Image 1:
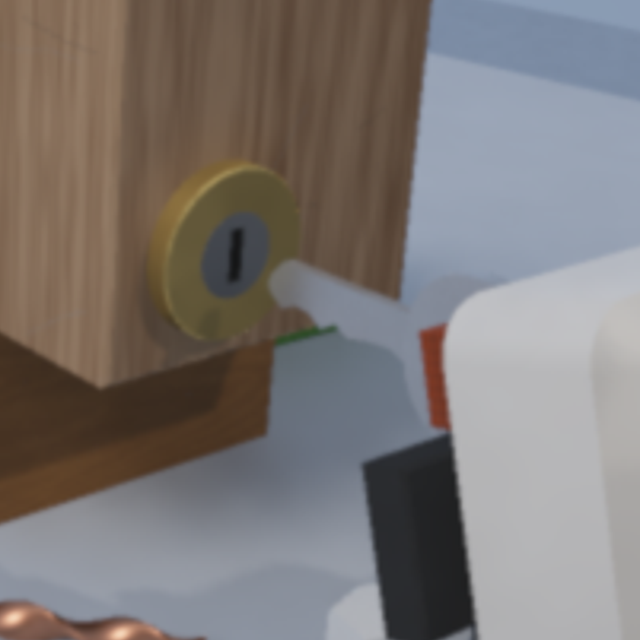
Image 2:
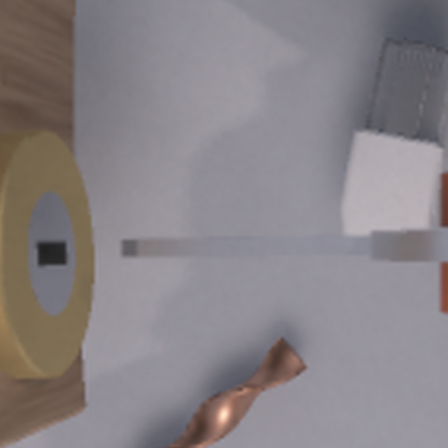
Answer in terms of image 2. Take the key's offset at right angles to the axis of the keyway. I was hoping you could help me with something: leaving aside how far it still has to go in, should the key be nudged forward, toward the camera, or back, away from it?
forward

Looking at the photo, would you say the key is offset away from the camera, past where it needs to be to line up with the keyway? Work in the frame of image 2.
Yes

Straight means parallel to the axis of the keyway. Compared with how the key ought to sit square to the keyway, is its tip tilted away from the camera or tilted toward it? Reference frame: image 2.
Away from the camera

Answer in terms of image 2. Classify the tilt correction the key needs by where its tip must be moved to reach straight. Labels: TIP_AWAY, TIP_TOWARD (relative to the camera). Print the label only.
TIP_TOWARD

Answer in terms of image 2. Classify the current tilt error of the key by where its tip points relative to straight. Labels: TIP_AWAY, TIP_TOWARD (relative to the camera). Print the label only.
TIP_AWAY
